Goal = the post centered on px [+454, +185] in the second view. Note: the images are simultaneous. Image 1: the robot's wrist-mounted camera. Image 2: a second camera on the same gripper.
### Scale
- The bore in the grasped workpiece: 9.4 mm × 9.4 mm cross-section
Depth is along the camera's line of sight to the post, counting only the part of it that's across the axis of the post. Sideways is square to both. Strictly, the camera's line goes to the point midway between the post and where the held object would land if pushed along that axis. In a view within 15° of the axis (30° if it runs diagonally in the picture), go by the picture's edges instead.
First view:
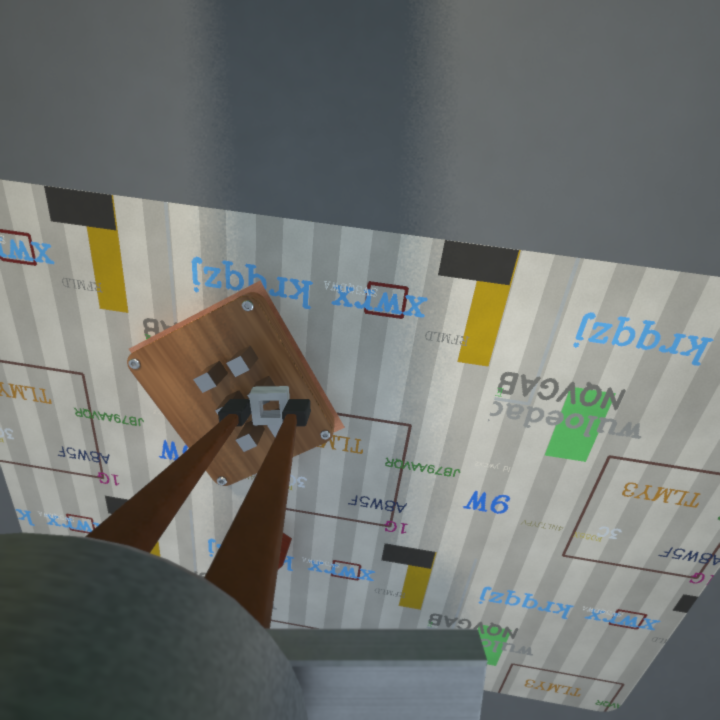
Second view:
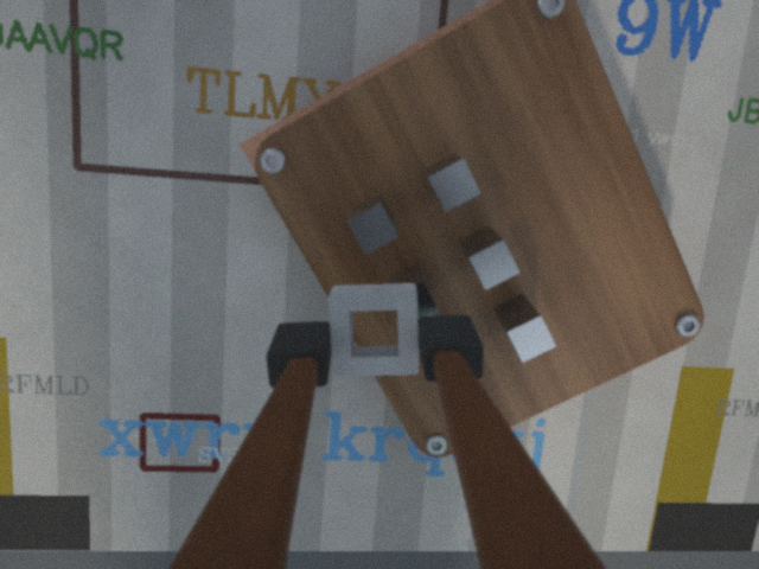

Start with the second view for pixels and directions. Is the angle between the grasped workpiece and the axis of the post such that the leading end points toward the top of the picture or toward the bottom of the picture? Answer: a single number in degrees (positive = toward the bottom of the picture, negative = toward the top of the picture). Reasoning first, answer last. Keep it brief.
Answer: Leading end at x=375, y=324
10 mm back along its center line: x=373, y=338
If it were straight, that would be at x=375, y=342
The difference has a component of 3.4 px toward the top of the picture
At about 4.94 px/mm, that's 3.4 / 4.94 = 0.7 mm
Its tail end leans asin(0.7 / 10) = 4° that way, so its leading end points toward the bottom of the picture
Answer: 4

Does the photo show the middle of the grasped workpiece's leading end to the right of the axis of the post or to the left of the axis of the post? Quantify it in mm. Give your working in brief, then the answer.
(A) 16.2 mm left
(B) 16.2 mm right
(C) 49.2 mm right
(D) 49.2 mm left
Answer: Leading end at x=375, y=324, post at x=454, y=185
Gap along the axis ≈ 7.0 mm
Pushed straight on, it lands at x=375, y=313
Its miss has a component of 76.5 px to the left
Scale that way ≈ 4.72 px/mm
Offset = 76.5 / 4.72 = 16.2 mm
Answer: A

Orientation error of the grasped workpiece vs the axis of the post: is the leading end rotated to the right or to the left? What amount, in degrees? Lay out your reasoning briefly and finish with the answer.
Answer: Leading end at x=375, y=324
10 mm back along its center line: x=373, y=338
If it were straight, that would be at x=375, y=342
The difference has a component of 1.8 px to the left
At about 5.26 px/mm, that's 1.8 / 5.26 = 0.3 mm
Its tail end leans asin(0.3 / 10) = 2° that way, so its leading end points to the right
Answer: Right, 2°

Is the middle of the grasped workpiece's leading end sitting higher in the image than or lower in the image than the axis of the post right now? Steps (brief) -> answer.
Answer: Leading end at x=375, y=324, post at x=454, y=185
Gap along the axis ≈ 7.0 mm
Pushed straight on, it lands at x=375, y=313
Its miss has a component of 128.2 px toward the bottom of the picture
Scale that way ≈ 4.62 px/mm
Offset = 128.2 / 4.62 = 27.7 mm
Answer: Lower

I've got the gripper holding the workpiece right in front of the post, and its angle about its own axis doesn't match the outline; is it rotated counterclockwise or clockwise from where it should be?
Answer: It's rotated 26° clockwise from where it should be.

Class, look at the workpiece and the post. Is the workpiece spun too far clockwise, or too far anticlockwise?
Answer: clockwise
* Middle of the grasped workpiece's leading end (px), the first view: x=272, y=401
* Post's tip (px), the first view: x=246, y=443
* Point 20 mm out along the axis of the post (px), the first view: x=234, y=466
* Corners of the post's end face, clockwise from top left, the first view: x=235, y=440, x=248, y=433, x=257, y=445, x=243, y=451
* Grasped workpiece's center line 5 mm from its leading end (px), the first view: x=270, y=407
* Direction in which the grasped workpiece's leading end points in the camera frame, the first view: [-0.05, -0.39, 0.92]
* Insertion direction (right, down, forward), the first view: [-0.02, -0.32, 0.95]
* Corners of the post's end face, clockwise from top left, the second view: x=427, y=177, x=463, y=158, x=481, y=193, x=445, y=212
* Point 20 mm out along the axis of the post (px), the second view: x=468, y=197
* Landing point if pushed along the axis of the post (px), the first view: x=275, y=395

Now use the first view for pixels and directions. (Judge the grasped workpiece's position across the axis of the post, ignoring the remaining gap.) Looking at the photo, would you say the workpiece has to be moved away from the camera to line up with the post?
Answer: Yes

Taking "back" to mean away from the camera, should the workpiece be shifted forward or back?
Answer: back

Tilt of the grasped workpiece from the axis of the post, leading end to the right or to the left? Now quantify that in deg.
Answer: Left, 4°
